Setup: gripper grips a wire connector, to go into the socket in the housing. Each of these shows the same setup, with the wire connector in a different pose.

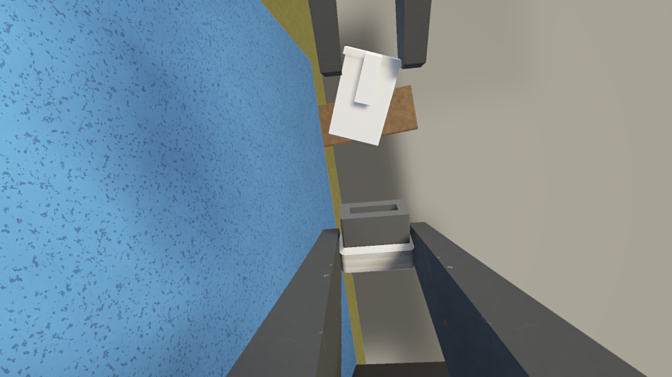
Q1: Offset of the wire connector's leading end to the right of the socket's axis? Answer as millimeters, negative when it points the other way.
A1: -5.3
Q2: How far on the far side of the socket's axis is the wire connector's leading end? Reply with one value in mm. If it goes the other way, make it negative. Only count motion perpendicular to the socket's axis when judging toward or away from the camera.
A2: 3.3
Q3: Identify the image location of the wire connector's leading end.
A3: (353, 138)
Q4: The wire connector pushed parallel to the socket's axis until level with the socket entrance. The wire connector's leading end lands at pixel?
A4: (358, 205)
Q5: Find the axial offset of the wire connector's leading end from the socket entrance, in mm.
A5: 26.1 mm

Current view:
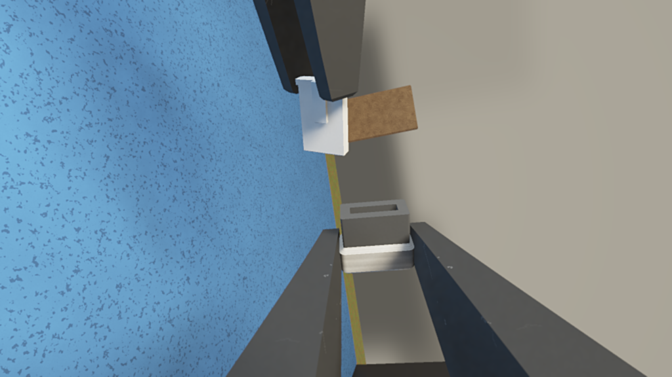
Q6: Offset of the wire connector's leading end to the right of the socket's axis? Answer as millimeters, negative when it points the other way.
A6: -16.0
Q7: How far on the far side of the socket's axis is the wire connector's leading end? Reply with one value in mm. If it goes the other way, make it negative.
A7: 18.2
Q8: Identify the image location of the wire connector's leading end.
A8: (325, 151)
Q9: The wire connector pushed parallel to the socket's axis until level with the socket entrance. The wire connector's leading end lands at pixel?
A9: (330, 191)
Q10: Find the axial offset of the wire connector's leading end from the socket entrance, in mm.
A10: 17.7 mm
